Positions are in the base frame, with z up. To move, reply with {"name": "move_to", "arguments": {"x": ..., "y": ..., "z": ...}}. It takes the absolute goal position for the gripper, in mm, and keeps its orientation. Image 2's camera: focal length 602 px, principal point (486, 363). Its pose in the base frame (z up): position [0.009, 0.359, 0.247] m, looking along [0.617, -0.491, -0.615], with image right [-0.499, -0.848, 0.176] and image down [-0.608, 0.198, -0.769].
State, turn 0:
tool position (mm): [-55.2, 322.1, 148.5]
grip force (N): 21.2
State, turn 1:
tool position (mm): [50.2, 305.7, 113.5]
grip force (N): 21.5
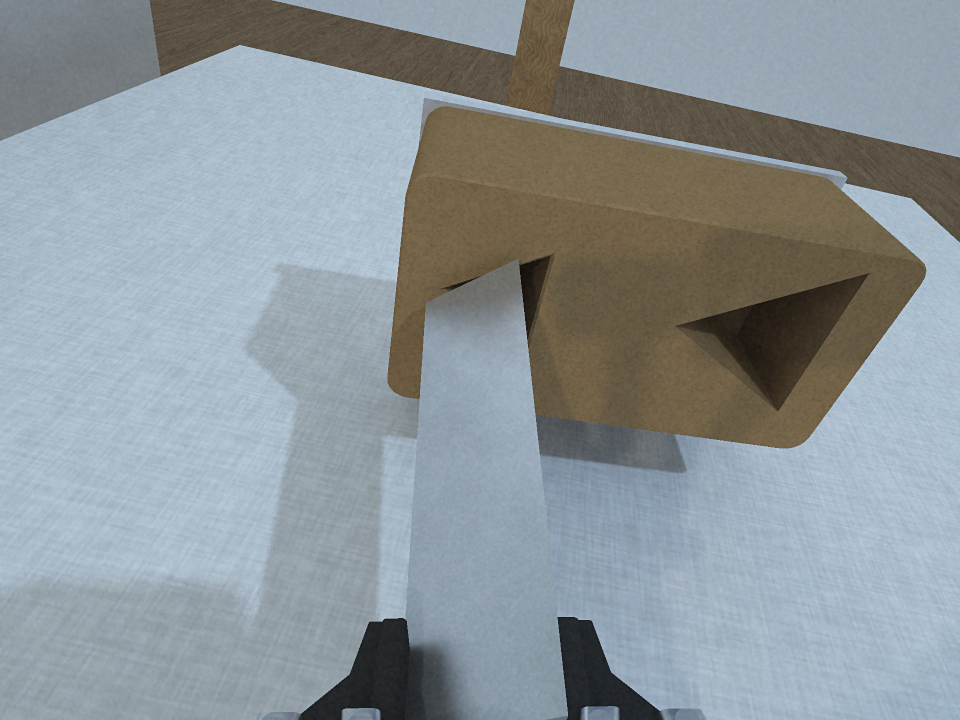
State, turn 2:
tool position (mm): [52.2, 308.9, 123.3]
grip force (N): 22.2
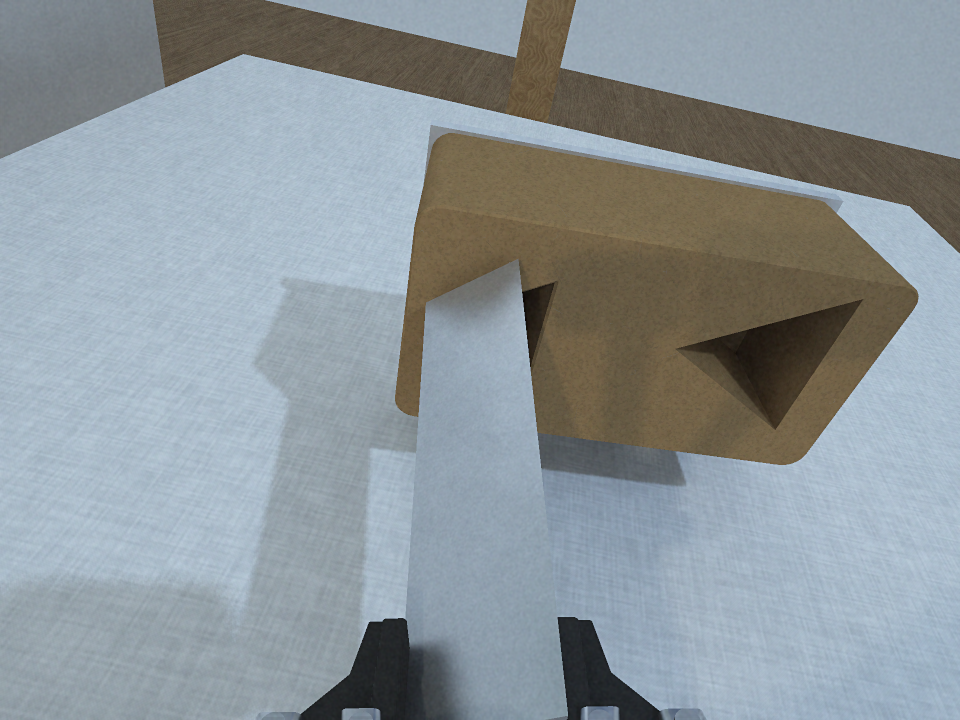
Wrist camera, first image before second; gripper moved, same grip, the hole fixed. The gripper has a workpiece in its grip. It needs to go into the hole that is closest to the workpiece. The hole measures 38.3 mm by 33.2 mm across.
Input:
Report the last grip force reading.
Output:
22.2 N
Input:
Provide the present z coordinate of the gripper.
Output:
123.3 mm
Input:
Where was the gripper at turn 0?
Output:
[-55.2, 322.1, 148.5]
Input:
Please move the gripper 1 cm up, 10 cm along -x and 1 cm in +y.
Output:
{"name": "move_to", "arguments": {"x": -47.8, "y": 318.9, "z": 133.3}}
